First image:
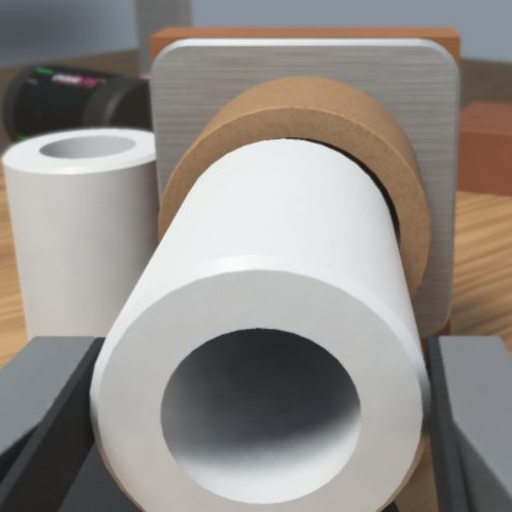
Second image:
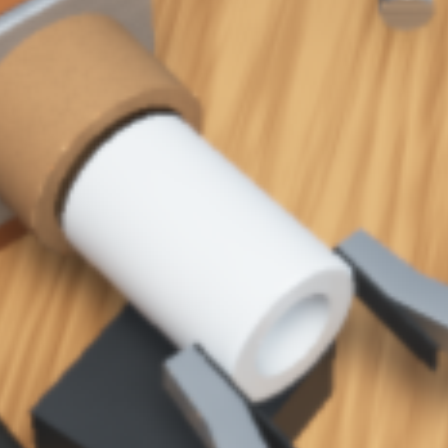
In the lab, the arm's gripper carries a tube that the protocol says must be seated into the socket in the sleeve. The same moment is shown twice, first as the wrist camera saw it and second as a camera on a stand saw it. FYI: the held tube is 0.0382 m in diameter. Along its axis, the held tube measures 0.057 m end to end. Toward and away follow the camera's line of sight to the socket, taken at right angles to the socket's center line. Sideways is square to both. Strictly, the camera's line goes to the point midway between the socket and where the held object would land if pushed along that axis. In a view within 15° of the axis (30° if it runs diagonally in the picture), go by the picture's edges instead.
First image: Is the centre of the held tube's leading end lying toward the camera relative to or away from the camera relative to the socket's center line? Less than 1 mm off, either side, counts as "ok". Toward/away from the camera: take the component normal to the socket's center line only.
ok

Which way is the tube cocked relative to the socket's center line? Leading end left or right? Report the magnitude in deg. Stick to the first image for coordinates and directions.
Left, 2 degrees

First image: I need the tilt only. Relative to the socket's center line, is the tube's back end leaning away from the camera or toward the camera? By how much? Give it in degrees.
Toward, 2 degrees

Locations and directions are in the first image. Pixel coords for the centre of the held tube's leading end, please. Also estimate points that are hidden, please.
(286, 244)

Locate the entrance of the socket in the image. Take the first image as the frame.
(294, 240)

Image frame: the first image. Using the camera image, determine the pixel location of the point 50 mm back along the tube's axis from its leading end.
(265, 388)

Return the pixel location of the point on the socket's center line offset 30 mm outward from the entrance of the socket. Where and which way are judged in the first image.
(278, 313)

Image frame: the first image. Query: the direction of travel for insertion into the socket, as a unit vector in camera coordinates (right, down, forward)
[0.00, -0.31, 0.95]

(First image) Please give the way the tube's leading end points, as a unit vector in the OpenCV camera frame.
[-0.04, -0.29, 0.96]

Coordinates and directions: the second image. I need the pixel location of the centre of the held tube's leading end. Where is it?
(128, 183)

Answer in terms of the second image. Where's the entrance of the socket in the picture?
(121, 171)

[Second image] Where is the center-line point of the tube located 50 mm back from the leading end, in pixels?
(273, 316)

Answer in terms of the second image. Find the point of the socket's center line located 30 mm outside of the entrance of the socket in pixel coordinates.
(200, 253)

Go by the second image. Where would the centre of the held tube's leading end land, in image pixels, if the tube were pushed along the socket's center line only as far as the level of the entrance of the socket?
(117, 171)

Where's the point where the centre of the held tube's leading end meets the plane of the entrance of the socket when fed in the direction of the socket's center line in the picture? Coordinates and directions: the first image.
(288, 235)

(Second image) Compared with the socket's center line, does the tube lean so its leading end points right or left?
Left

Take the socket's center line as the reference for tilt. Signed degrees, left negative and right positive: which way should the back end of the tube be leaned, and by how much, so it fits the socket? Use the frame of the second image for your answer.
-3°
